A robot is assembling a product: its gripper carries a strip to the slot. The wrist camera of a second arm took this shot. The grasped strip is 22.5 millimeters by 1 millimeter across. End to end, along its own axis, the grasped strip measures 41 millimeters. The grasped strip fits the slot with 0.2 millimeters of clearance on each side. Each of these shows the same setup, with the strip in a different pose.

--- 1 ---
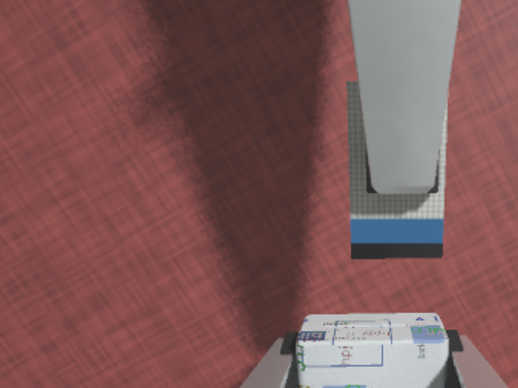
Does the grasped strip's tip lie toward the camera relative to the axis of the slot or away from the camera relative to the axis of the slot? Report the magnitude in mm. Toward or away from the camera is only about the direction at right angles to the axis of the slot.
12.9 mm toward
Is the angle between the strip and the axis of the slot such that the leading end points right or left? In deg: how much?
0°
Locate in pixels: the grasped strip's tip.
[396, 258]
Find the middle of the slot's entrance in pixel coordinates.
[366, 326]

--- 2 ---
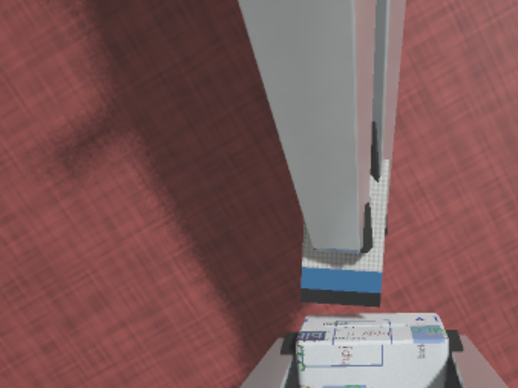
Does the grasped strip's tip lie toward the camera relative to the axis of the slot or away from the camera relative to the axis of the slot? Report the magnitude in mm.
0.6 mm away
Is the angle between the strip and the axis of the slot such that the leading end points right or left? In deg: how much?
4° left
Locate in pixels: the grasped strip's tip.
[340, 304]
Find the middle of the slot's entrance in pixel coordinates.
[366, 326]

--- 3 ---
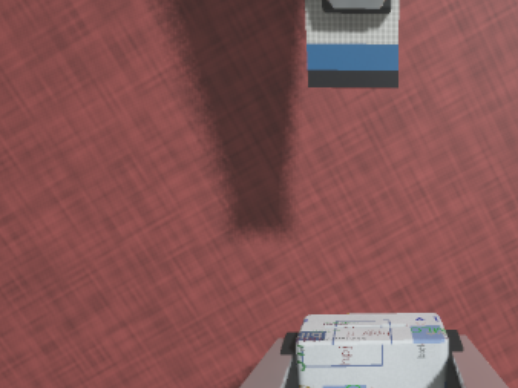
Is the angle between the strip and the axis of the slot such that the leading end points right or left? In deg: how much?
0°
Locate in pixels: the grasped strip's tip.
[353, 87]
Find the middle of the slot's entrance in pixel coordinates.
[366, 326]

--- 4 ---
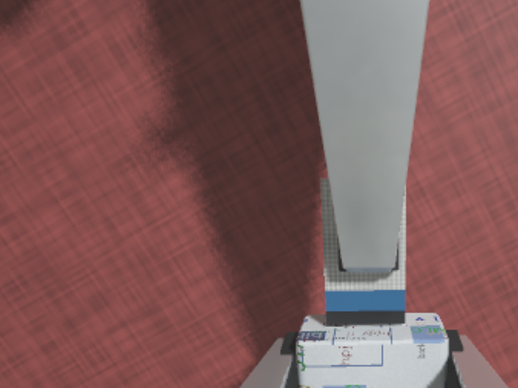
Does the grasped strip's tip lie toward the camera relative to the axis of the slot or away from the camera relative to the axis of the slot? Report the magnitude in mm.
0.0 mm
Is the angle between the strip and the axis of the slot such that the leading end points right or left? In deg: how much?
0°
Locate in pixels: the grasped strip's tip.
[365, 323]
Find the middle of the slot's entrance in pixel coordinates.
[366, 326]

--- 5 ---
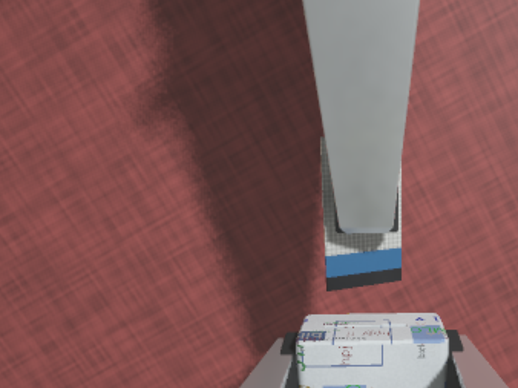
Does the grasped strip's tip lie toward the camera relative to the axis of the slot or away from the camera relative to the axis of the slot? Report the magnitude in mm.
2.1 mm away
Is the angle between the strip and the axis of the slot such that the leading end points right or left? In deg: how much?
0°
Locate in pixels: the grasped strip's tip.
[364, 285]
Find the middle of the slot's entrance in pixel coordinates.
[366, 326]

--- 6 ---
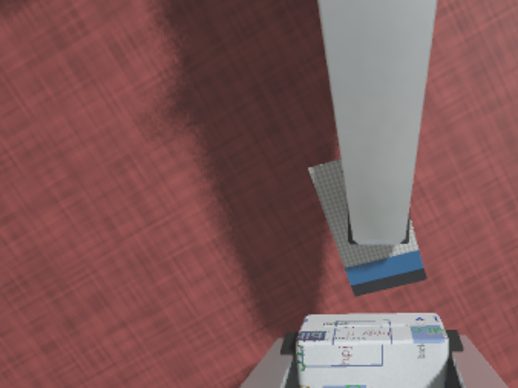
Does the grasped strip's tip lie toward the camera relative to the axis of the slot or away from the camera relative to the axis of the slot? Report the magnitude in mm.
9.1 mm away
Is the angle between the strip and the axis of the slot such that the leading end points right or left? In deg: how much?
16° right
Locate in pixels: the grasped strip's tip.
[390, 287]
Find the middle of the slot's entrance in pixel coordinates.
[366, 326]
